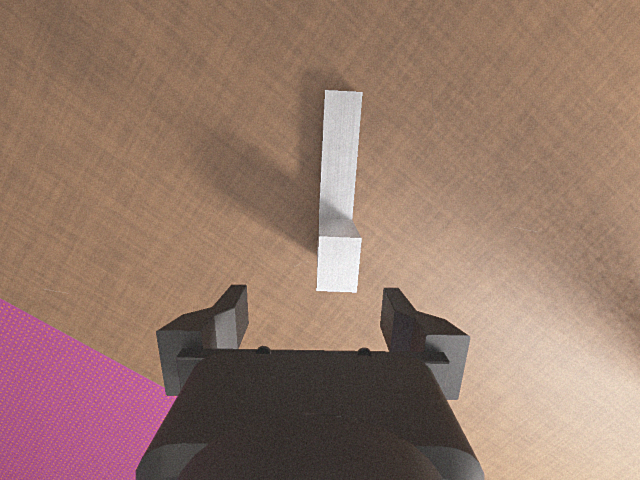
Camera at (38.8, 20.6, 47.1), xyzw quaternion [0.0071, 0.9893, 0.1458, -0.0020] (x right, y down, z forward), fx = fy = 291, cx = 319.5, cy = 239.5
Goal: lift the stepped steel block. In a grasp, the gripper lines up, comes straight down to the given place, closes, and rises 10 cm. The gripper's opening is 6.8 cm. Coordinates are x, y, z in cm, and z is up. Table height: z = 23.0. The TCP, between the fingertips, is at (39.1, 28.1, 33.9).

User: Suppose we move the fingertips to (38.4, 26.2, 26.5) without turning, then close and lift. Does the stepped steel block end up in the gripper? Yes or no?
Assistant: Yes

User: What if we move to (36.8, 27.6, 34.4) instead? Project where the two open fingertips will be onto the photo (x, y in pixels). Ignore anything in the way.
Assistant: (290, 299) and (429, 302)

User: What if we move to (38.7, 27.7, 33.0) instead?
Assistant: (258, 291) and (385, 294)
